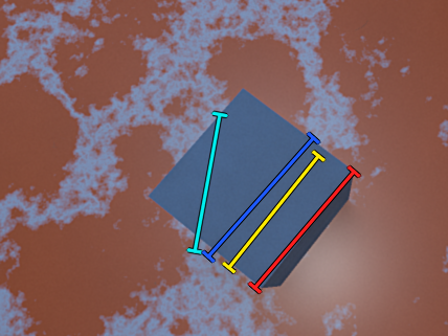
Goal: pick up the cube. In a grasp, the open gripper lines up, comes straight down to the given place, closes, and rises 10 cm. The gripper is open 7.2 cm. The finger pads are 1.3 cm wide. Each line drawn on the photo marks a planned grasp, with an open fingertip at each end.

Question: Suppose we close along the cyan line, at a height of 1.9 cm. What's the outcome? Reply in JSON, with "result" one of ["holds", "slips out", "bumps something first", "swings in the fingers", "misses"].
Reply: {"result": "slips out"}
